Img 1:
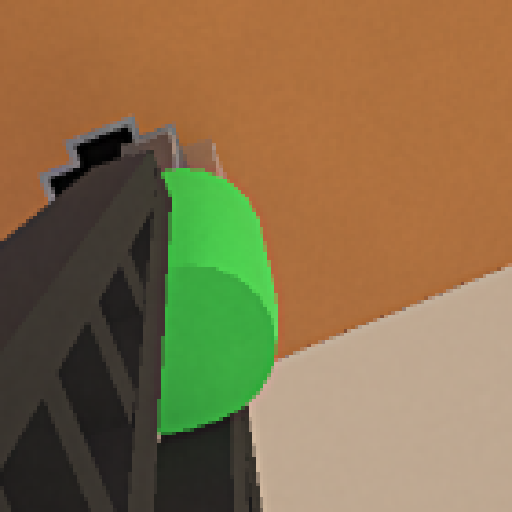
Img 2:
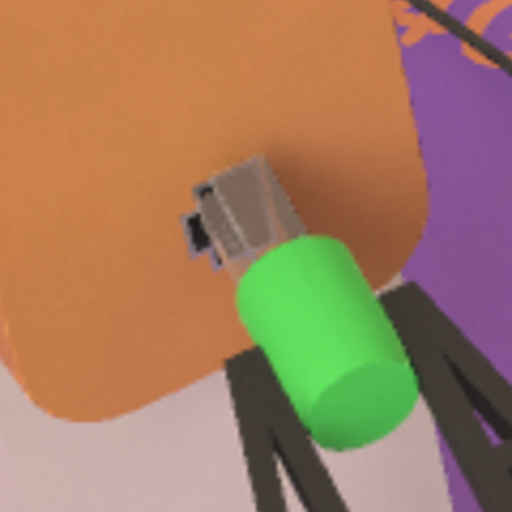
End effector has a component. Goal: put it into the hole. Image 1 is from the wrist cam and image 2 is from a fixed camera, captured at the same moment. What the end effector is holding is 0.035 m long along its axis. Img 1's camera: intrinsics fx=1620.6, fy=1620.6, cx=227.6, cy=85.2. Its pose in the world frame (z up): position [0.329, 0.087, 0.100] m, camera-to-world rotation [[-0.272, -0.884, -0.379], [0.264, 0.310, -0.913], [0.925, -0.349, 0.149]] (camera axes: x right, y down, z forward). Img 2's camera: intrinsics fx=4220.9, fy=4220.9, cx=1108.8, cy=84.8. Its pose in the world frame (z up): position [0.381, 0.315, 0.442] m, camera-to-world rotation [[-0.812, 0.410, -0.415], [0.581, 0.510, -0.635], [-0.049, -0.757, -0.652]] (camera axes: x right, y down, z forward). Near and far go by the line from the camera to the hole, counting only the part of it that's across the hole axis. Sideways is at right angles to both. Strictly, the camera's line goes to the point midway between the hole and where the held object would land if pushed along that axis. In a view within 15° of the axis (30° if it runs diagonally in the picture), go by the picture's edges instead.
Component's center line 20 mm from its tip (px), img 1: (171, 270)
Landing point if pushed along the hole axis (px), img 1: (161, 182)
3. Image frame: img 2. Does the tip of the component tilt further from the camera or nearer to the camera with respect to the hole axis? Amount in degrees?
8 degrees nearer
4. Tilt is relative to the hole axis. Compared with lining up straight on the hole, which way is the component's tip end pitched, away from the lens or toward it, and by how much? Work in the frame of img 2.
Toward the lens, 8°
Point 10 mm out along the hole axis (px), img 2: (273, 260)
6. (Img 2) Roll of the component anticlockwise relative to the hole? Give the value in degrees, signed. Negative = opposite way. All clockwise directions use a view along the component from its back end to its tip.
2
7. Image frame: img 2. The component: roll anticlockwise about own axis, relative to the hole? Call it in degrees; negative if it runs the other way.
2
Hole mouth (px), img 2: (235, 215)
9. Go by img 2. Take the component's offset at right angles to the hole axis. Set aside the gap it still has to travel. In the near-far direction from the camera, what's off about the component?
It's too near the camera.
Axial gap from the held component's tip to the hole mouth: 1.4 mm
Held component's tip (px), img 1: (164, 187)
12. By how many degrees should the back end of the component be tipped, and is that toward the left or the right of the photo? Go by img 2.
9°, toward the right.
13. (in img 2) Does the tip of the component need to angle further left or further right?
Further left
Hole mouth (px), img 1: (119, 187)
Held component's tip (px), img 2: (242, 192)
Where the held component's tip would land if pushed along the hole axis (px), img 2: (236, 186)
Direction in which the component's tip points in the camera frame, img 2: [-0.50, -0.68, 0.54]
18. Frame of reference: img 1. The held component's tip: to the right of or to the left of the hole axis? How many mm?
3.7 mm right
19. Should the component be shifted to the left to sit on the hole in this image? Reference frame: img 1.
Yes
